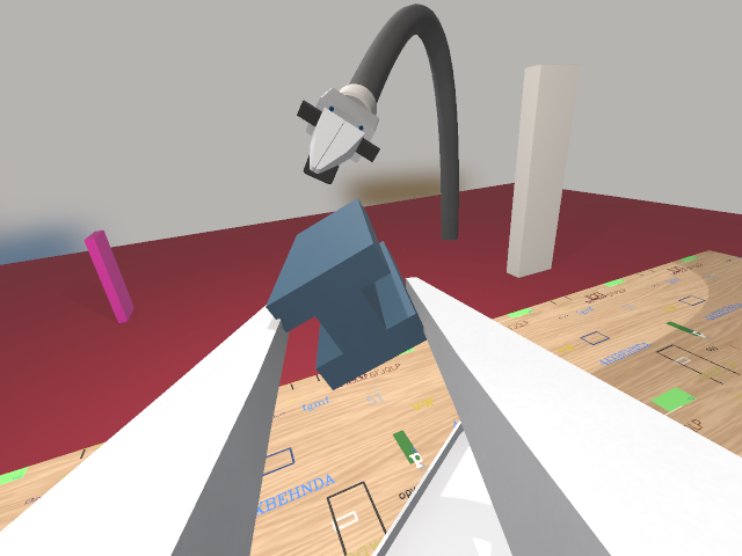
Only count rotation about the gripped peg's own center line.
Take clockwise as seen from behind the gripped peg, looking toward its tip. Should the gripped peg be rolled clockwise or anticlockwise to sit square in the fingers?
Clockwise

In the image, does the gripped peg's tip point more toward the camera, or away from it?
Away
